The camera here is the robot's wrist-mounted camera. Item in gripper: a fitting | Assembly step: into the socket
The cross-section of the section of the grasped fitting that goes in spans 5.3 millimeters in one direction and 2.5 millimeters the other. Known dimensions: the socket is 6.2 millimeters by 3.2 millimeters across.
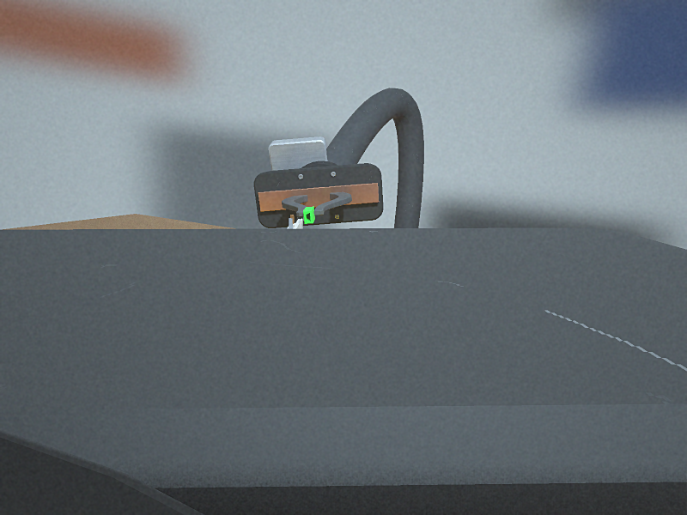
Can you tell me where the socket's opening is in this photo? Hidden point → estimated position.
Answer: [308, 217]
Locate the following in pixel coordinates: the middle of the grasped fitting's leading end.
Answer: [300, 223]
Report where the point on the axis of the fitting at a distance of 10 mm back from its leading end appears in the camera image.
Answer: [298, 226]
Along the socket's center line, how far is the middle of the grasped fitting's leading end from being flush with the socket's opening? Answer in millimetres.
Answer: Hard to tell when looking along the axis: roughly 53 to 84 mm. A look from the side would help.
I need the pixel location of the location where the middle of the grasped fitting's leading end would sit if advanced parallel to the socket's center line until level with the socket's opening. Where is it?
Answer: [309, 207]
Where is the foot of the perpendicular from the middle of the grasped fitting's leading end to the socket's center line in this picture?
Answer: [298, 235]
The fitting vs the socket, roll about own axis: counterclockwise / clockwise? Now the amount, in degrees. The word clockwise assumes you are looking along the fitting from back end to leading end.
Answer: Unclear from this view: probably between 19° clockwise and 14° counterclockwise. A closer look or another angle would help.
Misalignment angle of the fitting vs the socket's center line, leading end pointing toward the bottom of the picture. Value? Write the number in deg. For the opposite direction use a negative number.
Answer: 0
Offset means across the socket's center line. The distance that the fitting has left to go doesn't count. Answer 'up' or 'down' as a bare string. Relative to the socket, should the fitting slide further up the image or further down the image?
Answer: down
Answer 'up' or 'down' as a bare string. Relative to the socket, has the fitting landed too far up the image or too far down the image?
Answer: up
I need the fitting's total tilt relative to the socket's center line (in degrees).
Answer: 0
